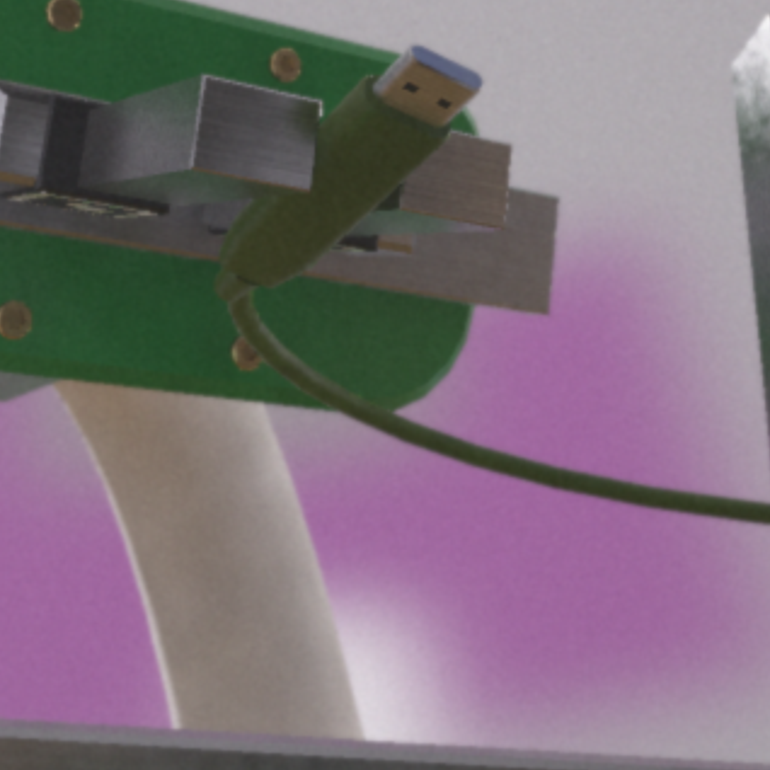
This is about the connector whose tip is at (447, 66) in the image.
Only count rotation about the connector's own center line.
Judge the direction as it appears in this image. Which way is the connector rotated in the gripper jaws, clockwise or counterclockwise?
Clockwise
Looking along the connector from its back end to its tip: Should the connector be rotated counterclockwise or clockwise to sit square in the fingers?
Clockwise
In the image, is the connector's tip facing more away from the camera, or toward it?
Toward
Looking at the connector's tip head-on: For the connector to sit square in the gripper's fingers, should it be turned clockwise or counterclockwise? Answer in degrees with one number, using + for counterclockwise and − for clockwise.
14.8
